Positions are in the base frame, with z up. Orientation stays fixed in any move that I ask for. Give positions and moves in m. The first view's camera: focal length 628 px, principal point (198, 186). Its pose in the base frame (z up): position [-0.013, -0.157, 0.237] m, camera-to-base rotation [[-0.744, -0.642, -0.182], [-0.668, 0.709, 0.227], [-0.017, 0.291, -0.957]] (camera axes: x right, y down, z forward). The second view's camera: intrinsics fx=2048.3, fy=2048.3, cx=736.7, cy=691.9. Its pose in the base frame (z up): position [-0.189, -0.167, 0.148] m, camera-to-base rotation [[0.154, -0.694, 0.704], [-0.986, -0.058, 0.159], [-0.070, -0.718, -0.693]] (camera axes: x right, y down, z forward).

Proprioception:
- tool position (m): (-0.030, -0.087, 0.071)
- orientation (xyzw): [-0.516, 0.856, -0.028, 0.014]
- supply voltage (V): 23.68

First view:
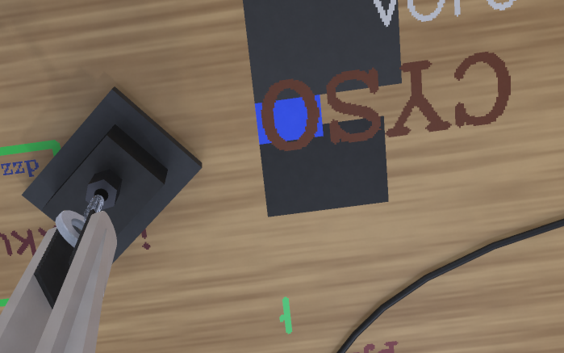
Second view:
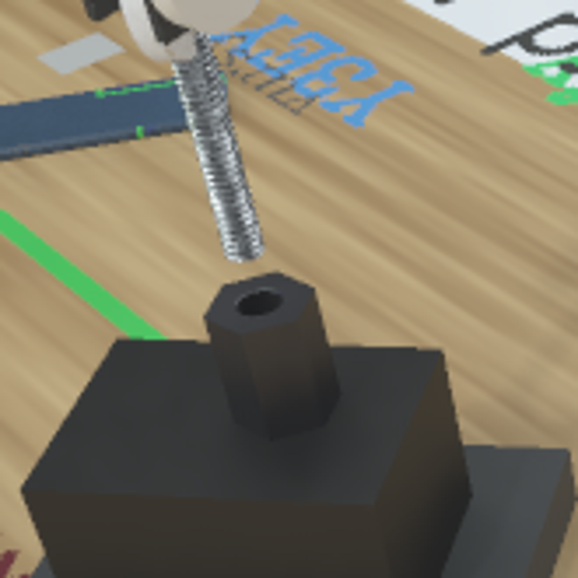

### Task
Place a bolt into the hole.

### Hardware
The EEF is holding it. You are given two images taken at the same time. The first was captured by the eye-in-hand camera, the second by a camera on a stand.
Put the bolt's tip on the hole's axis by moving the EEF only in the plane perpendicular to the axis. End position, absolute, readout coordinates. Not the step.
(-0.030, -0.087, 0.071)

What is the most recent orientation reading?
[-0.516, 0.856, -0.028, 0.014]

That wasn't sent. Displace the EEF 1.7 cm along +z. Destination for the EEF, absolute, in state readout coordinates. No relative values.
(-0.030, -0.087, 0.088)
